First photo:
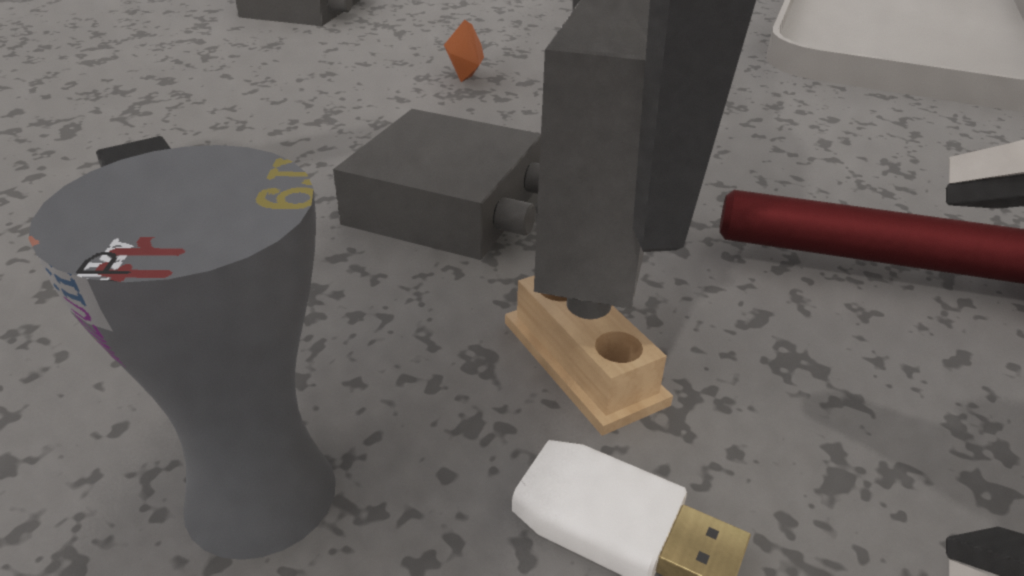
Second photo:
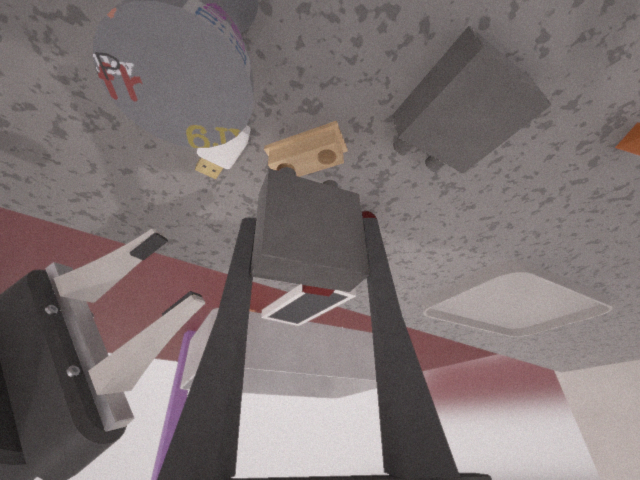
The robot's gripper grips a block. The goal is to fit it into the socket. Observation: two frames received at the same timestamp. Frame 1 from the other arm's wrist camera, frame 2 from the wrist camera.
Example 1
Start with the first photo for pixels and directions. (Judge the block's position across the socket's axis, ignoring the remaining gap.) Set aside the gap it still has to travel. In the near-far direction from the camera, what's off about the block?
It's too far from the camera.

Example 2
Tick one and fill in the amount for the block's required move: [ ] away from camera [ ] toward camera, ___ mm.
Toward camera, 1.9 mm

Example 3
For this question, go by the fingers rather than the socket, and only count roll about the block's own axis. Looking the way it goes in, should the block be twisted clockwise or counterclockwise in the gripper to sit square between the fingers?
It should be twisted counterclockwise in the gripper.

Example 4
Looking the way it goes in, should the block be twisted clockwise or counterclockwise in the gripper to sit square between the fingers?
It should be twisted counterclockwise in the gripper.

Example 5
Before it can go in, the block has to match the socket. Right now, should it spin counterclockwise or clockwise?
counterclockwise

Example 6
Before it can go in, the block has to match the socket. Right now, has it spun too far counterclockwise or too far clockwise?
clockwise

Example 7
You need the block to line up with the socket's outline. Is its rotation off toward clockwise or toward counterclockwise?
It's off toward clockwise.

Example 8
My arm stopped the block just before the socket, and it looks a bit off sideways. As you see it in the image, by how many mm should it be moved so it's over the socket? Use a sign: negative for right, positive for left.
+1.2 mm

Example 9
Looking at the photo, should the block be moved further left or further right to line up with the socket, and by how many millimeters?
Further left, 1.2 mm
